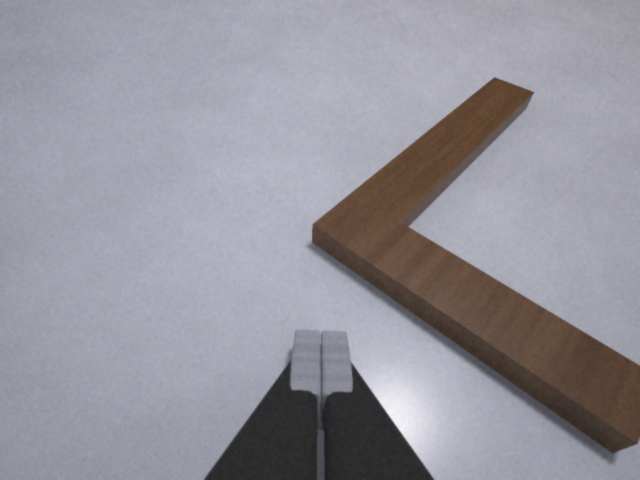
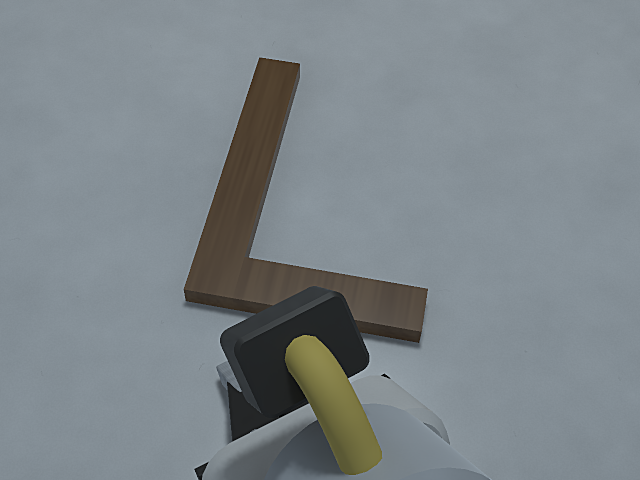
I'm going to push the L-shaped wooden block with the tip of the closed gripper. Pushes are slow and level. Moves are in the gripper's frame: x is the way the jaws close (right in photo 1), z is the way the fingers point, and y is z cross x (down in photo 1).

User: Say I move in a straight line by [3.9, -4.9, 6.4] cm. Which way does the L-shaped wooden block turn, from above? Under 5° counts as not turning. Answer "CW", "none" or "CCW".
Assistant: CW

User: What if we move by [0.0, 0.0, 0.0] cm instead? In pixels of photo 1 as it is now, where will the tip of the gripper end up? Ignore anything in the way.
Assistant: [320, 346]
